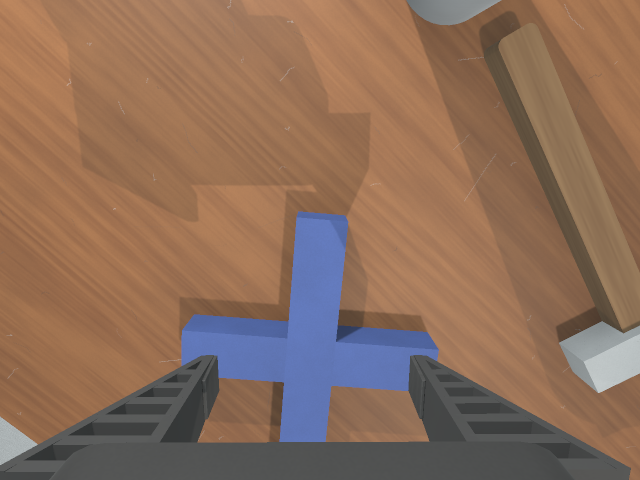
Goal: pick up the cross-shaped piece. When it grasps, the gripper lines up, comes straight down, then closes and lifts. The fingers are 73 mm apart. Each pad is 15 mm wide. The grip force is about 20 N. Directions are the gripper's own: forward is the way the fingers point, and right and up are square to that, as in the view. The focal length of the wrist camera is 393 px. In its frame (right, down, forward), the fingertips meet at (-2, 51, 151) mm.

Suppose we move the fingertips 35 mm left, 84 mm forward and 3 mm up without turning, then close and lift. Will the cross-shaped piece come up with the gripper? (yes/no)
no

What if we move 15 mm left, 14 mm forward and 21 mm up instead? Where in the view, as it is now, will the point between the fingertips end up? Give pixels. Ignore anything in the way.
(277, 306)

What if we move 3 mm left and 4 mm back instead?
(305, 378)

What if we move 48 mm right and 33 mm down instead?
(431, 448)

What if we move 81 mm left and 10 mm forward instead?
(114, 359)

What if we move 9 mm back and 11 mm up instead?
(314, 358)

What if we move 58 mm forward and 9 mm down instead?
(314, 330)

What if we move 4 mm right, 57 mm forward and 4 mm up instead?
(321, 306)
